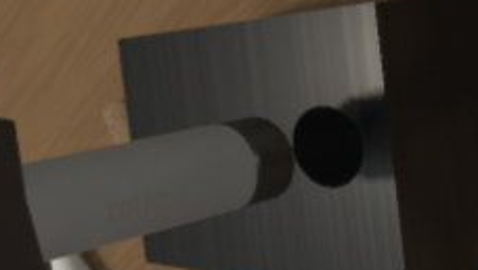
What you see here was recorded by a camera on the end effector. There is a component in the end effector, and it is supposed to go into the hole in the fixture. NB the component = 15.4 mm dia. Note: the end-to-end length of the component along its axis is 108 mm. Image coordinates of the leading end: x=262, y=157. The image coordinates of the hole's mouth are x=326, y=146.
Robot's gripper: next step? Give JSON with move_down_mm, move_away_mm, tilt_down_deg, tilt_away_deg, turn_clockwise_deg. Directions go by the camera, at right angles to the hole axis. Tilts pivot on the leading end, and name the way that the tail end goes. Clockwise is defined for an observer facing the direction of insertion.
{"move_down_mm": 0.8, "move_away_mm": -0.3, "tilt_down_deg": 0, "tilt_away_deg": 2, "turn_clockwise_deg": 0}
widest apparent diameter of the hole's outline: 85 px
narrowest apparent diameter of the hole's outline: 69 px
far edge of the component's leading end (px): x=234, y=164
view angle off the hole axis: 39°
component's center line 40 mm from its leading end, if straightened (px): x=89, y=199
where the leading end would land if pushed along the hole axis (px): x=323, y=143
